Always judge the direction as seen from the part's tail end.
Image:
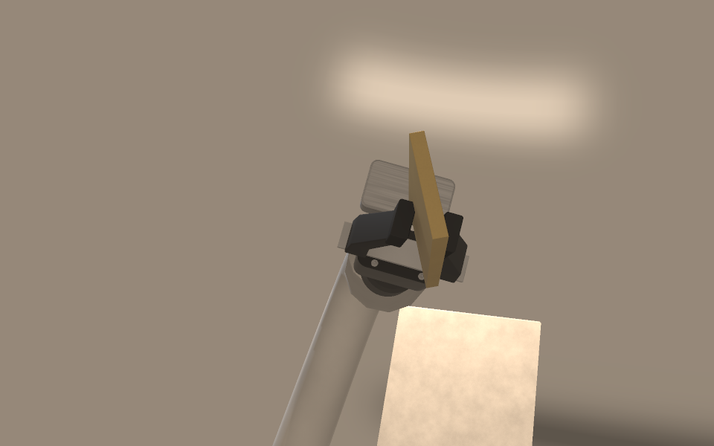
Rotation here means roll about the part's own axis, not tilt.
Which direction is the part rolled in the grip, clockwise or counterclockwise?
Clockwise
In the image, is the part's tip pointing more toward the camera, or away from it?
Toward
